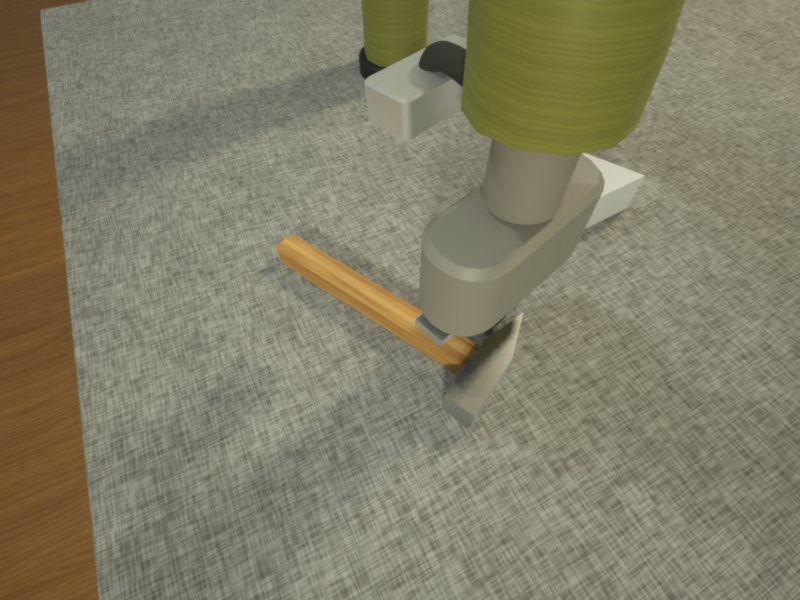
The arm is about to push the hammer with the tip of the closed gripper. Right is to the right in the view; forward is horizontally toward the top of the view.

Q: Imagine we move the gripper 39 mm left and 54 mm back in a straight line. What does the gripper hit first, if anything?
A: The hammer
